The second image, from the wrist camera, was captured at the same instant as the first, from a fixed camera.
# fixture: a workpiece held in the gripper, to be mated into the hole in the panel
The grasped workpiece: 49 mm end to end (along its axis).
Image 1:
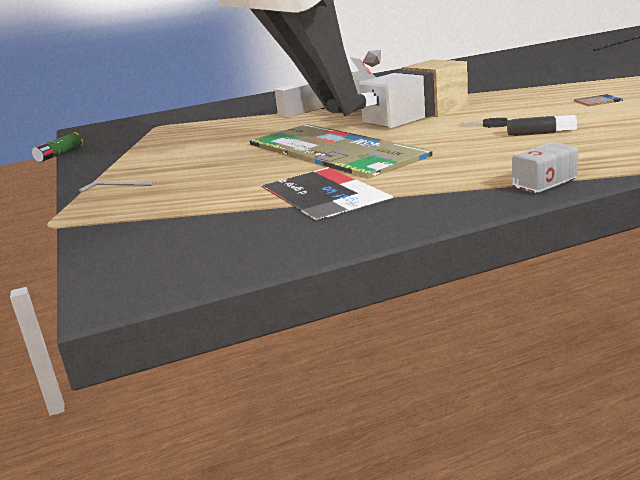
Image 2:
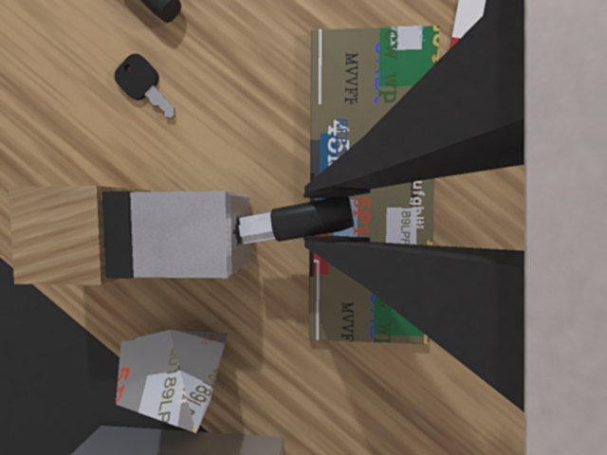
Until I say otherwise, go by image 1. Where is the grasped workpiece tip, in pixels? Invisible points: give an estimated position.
[371, 99]

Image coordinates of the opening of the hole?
[373, 100]

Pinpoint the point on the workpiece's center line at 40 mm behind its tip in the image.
[340, 104]

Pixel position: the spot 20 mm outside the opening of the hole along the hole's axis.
[356, 105]

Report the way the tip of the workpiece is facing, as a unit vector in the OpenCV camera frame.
[0.68, -0.26, 0.68]

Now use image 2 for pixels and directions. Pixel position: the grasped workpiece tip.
[243, 230]

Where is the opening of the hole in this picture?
[239, 230]

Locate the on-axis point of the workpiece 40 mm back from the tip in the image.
[330, 215]

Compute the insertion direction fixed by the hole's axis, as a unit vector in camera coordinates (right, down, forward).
[-1.00, 0.00, 0.08]

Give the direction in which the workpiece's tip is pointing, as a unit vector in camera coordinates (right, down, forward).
[-0.97, 0.17, 0.19]

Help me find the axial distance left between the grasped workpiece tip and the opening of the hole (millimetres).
3 mm

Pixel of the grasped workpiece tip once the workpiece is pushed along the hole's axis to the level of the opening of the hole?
[238, 230]

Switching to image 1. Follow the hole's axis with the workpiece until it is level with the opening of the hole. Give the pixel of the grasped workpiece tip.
[373, 98]

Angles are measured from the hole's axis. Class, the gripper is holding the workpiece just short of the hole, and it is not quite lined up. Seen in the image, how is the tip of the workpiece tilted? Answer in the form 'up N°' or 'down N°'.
down 3°

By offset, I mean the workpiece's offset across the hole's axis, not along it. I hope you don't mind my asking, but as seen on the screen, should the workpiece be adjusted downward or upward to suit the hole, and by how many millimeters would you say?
Downward, 2 mm

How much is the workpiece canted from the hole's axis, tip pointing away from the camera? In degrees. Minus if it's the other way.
11
